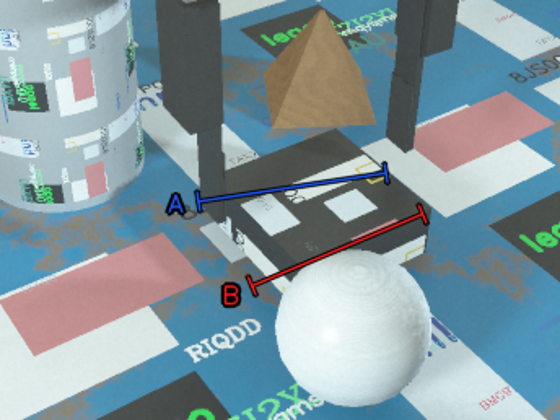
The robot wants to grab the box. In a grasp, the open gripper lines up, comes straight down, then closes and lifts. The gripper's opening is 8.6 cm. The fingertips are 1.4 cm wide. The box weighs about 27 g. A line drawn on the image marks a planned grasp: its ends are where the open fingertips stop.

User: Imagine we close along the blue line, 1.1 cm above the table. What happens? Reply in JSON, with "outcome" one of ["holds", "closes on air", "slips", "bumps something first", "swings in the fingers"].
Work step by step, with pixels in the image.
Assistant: Open fingertips: [198, 201] and [385, 173]
Way in: clear.
The fingers overlap it by 1.4 cm from their tips.
Width at the pads: 7.0 cm
Once gripped, the pads press on it about 10° from head-on.
Weight: about 27 g
Center of mass: [318, 213], 2.4 cm horizontally from the middle of where it's gripped
The pads can hold that.
Answer: {"outcome": "holds"}
